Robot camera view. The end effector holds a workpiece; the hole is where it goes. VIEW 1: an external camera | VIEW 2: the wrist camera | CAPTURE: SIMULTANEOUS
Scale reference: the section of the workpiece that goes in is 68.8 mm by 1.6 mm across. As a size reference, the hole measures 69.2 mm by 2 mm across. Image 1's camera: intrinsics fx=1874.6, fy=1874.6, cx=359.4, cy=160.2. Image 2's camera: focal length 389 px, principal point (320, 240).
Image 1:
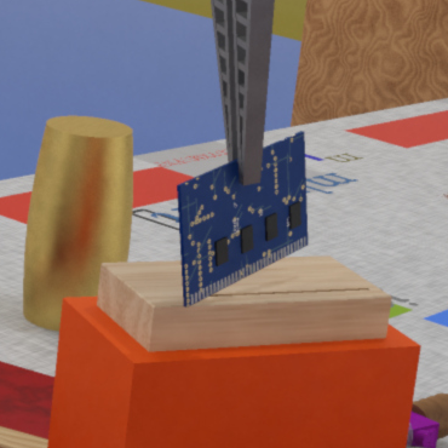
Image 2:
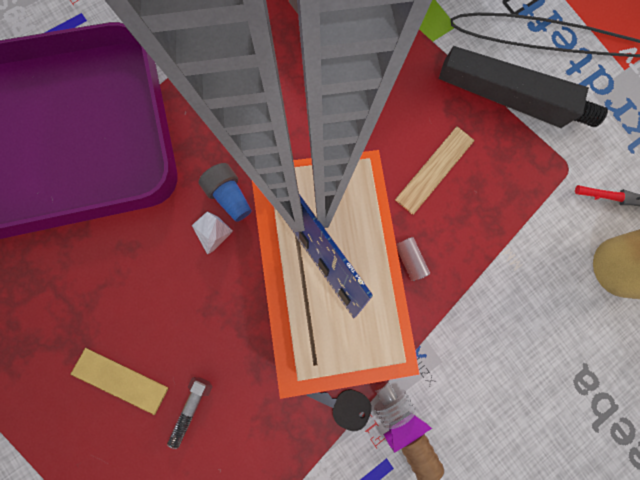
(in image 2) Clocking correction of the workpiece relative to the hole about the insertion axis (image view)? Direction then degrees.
CW 25.2 deg
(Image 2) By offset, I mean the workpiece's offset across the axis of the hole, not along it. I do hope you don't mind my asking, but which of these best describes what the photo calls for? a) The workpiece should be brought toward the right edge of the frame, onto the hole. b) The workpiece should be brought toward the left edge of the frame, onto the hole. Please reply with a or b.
b
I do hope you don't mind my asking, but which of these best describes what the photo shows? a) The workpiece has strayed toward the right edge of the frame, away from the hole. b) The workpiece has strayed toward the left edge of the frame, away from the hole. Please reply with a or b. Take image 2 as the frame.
a
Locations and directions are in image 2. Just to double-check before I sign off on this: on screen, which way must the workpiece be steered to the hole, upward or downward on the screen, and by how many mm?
Downward, 14.5 mm
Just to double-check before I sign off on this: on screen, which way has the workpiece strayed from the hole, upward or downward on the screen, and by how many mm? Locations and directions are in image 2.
Upward, 14.5 mm
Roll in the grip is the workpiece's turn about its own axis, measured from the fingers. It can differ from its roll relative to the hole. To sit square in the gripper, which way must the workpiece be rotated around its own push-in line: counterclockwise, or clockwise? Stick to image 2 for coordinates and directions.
It must be rotated clockwise, by 26.9 degrees.
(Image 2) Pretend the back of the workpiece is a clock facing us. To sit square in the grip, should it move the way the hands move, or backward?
It should move the way the hands move, 26.9°.
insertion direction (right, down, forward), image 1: [-0.13, 0.96, 0.23]
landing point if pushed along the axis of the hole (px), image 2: (308, 253)
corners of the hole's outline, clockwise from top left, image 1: (200, 295), (365, 288), (367, 289), (202, 297)
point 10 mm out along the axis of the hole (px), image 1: (289, 266)
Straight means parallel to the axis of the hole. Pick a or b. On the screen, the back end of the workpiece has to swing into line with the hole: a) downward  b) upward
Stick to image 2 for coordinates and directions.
a
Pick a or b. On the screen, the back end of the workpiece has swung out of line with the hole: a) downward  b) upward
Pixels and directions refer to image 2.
b
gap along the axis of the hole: 5.8 mm
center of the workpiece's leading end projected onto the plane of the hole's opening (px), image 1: (246, 290)
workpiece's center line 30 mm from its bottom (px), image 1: (244, 195)
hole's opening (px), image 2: (304, 286)
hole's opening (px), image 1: (286, 292)
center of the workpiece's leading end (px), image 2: (308, 252)
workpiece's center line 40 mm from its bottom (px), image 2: (309, 216)
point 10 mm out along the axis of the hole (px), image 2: (304, 285)
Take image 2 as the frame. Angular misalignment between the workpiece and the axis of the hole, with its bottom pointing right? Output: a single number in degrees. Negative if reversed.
1.9
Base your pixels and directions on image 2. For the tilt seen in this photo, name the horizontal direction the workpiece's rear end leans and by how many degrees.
Left, 1.9°
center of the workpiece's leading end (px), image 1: (248, 274)
